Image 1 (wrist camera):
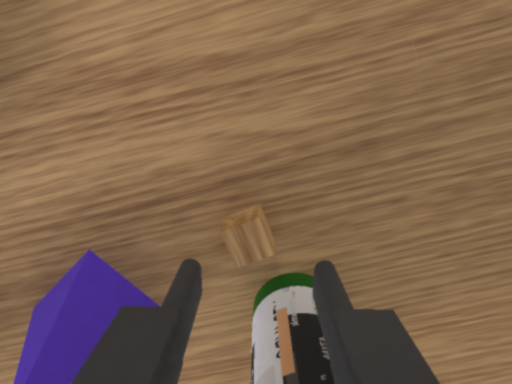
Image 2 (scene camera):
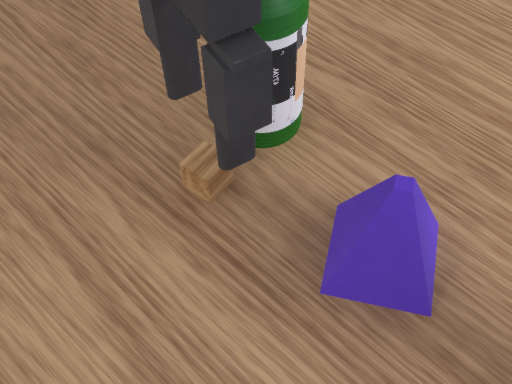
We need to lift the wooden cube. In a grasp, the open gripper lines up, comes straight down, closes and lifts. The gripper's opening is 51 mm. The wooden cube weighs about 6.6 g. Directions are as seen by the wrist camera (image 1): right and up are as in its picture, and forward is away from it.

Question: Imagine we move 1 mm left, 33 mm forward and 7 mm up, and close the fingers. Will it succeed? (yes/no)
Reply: yes
